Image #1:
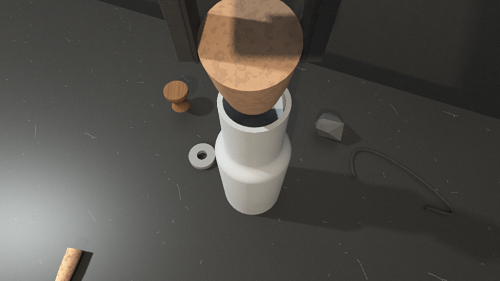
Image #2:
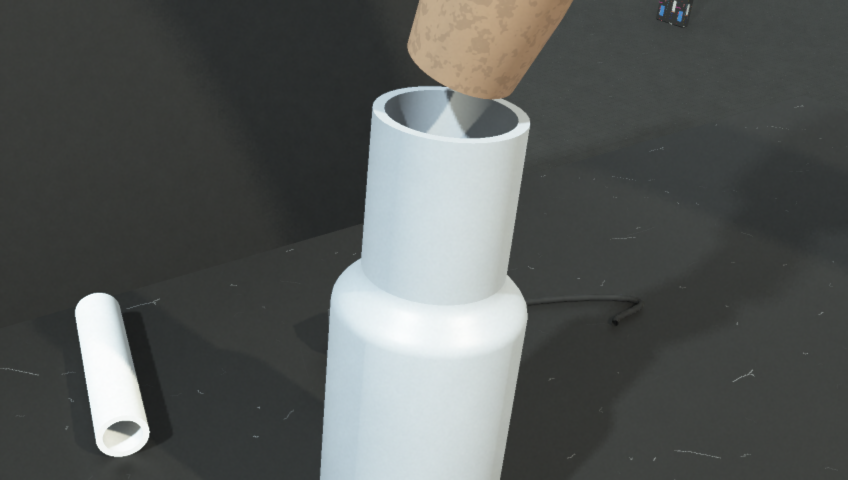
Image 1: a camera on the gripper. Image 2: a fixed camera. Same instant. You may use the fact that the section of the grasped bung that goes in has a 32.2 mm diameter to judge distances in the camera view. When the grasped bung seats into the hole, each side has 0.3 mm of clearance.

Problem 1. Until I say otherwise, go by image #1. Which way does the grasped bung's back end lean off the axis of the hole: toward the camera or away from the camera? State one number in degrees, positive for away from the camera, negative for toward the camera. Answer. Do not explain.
-19

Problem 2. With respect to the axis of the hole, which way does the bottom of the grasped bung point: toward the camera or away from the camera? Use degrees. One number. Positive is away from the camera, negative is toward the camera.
19

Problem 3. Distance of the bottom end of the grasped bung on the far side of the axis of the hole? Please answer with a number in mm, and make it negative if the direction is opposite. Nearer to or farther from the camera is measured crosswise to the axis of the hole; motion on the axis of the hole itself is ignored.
-1.5

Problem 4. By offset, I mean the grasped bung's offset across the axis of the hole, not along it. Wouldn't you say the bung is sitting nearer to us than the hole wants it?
Yes

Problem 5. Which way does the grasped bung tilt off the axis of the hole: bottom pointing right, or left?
Right

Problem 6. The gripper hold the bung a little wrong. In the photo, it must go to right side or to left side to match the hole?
Right side

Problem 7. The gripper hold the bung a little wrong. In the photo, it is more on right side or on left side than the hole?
Left side
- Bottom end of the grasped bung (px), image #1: (252, 86)
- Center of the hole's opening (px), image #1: (254, 100)
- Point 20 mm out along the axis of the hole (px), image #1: (254, 73)
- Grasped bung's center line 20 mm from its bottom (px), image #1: (251, 68)
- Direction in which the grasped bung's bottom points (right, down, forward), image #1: [0.03, 0.16, 0.99]
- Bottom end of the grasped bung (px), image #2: (461, 64)
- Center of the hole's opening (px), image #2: (451, 112)
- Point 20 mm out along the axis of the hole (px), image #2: (460, 31)
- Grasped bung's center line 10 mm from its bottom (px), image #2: (478, 28)
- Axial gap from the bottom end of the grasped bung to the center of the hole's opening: 12.7 mm
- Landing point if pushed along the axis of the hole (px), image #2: (455, 115)
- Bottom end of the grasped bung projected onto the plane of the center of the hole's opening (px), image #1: (252, 102)

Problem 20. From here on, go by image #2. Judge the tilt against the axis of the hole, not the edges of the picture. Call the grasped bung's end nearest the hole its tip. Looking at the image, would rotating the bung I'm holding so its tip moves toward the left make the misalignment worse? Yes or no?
Yes

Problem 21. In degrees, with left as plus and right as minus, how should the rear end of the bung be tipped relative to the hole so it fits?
+17°
